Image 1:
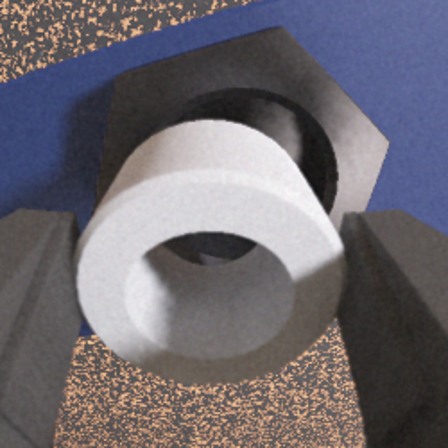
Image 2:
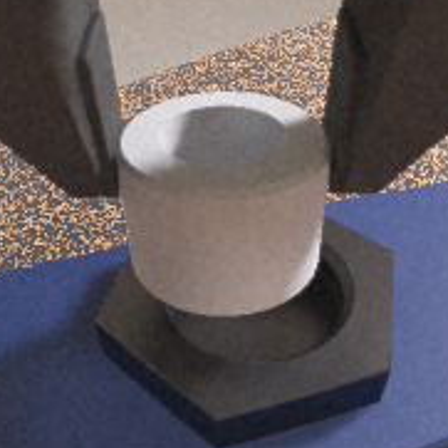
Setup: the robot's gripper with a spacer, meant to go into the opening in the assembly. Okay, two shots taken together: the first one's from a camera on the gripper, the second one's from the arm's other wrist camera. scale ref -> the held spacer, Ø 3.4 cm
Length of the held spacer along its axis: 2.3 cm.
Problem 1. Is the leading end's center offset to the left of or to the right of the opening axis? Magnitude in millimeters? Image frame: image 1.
left, 6 mm

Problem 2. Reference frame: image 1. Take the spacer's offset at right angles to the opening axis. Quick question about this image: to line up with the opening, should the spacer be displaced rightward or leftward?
It should be displaced rightward.

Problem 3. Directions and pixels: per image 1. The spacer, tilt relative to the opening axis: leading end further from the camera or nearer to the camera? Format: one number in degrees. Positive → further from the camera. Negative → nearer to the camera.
+1

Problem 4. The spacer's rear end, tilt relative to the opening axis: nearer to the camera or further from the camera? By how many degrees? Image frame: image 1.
nearer, 1°
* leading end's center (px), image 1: (209, 216)
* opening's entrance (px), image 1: (239, 188)
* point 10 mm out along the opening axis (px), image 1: (242, 212)
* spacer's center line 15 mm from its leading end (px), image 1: (209, 265)
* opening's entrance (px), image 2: (254, 282)
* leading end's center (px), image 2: (224, 247)
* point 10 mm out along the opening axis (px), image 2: (255, 243)
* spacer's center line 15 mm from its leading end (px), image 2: (223, 177)
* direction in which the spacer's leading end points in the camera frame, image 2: [0.03, 0.72, 0.69]
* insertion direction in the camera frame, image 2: [0.04, 0.72, 0.70]
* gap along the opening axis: 10 mm
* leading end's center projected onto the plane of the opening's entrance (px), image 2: (225, 286)
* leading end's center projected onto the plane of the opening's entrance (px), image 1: (210, 193)
